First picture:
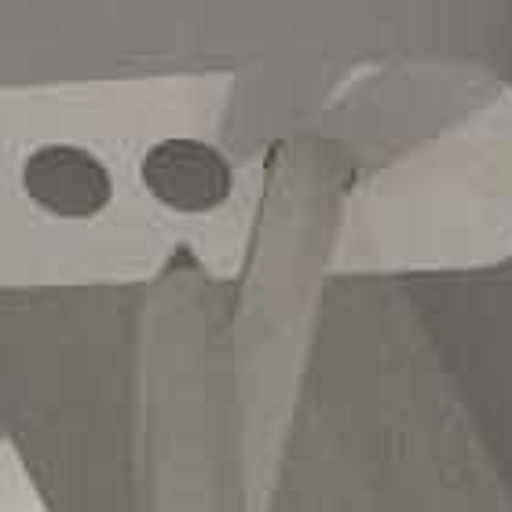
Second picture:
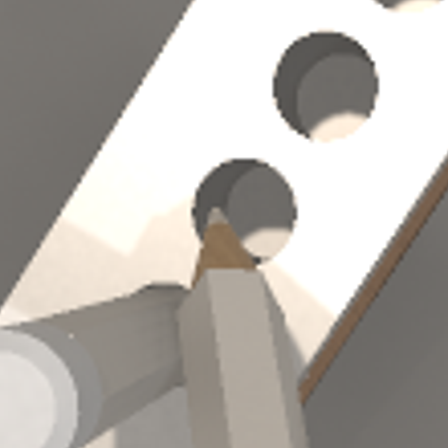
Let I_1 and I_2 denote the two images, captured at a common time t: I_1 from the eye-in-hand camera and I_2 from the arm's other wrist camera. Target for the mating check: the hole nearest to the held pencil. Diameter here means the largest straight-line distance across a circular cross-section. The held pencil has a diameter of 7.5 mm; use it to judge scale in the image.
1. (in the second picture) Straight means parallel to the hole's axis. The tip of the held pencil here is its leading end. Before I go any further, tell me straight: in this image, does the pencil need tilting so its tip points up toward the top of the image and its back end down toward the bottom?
No
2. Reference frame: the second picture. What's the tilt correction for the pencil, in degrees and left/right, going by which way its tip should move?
8° right
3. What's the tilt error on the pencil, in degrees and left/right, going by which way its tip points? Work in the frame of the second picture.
8° left
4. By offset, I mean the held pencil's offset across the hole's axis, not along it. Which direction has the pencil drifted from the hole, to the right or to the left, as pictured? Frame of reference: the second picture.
It has drifted to the left.
